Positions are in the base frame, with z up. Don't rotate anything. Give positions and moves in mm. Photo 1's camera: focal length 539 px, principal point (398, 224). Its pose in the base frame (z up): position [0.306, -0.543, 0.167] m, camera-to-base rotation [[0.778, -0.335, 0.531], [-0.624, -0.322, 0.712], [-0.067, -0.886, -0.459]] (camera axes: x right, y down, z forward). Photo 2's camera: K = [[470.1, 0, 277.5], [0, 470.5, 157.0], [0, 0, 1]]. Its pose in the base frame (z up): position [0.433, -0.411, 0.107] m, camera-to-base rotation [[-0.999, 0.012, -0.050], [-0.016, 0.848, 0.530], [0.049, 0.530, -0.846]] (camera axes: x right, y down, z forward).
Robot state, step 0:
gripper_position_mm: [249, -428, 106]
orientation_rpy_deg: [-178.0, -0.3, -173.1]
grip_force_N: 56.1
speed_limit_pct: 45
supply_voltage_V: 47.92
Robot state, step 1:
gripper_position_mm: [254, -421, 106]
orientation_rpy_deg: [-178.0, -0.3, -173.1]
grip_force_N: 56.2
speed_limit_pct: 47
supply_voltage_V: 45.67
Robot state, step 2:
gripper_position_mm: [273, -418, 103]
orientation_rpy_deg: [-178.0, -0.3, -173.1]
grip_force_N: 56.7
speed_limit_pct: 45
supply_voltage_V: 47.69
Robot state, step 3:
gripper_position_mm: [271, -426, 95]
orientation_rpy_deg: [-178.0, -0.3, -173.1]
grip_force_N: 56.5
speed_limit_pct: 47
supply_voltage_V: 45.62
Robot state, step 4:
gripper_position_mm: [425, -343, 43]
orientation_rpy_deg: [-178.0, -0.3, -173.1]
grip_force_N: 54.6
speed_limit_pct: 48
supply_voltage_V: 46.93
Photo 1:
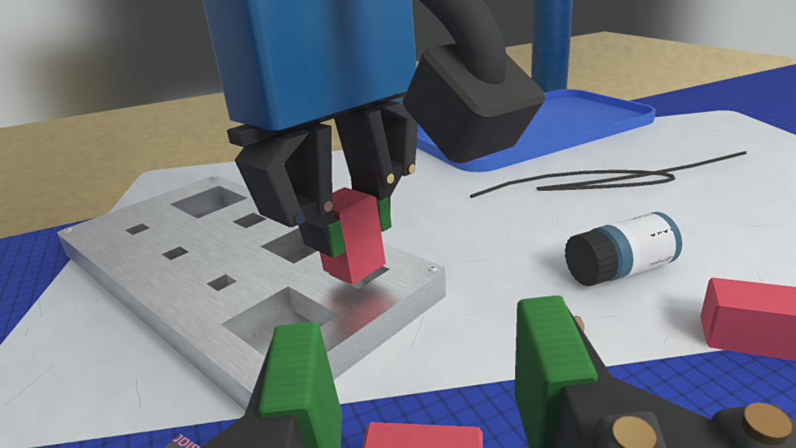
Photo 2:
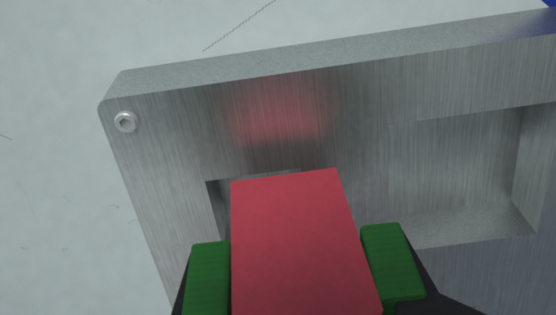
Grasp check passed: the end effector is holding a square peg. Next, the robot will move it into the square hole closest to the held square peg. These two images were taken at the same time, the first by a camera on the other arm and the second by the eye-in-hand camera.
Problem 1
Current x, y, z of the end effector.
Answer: [425, -343, 43]
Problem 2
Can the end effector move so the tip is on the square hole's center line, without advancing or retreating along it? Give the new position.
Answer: [431, -337, 43]
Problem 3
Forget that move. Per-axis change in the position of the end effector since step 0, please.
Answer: [176, 85, -63]
